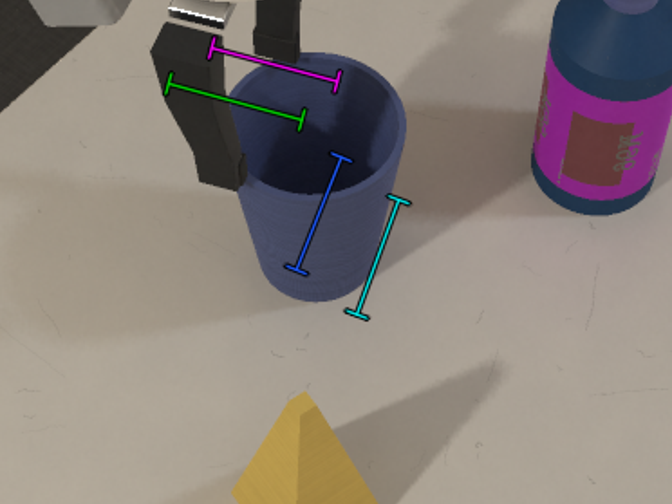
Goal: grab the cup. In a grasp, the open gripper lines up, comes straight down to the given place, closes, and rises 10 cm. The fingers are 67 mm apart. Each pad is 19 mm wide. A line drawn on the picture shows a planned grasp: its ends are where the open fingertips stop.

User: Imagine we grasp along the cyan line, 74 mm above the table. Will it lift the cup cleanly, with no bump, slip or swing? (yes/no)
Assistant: no
